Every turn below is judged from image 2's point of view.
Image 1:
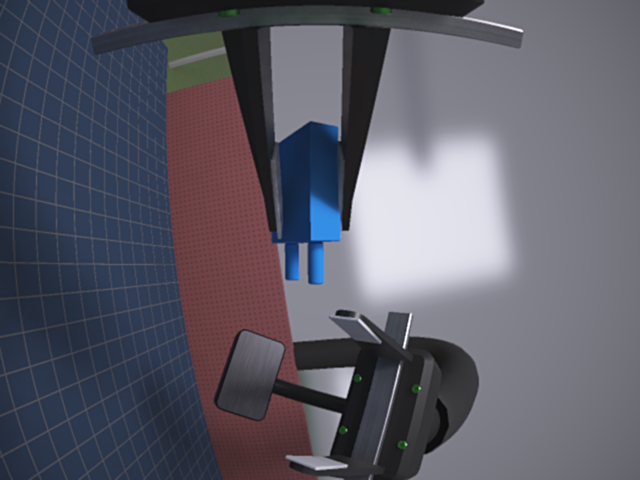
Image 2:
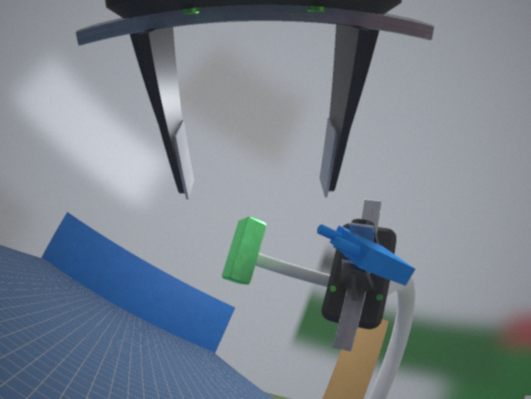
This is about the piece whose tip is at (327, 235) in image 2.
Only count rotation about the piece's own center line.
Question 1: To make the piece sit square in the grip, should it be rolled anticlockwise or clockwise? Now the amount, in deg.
anticlockwise, 29 degrees
